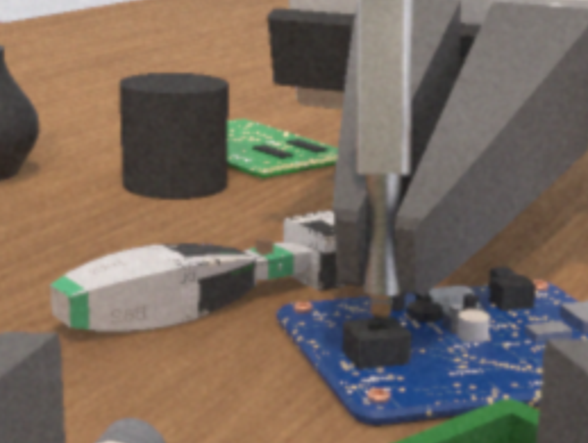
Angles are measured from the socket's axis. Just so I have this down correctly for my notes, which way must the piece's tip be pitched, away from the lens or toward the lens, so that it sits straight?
Away
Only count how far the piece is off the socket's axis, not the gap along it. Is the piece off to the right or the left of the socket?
It's off to the right.
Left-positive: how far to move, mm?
0.9 mm
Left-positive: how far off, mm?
-0.9 mm
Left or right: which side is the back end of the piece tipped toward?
Left
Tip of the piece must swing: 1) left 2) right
1
